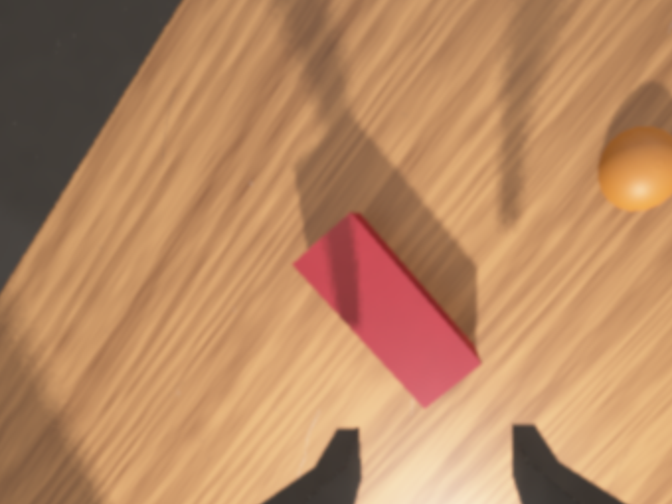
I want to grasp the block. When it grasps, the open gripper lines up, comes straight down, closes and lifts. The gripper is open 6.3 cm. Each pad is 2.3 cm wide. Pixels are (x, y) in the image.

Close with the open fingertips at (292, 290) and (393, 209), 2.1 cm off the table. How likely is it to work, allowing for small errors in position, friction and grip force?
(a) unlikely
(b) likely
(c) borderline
b
